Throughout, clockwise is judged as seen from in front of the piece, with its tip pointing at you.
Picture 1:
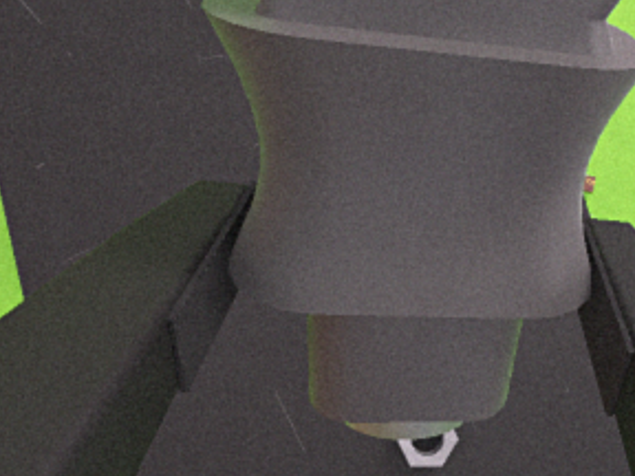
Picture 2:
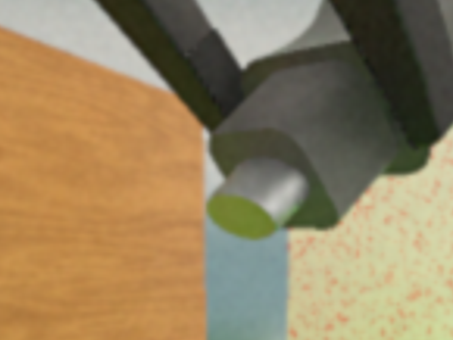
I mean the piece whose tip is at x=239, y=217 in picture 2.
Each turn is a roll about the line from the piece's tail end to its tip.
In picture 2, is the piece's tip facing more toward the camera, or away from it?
Toward

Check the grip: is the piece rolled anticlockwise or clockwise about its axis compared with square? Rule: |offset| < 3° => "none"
Clockwise
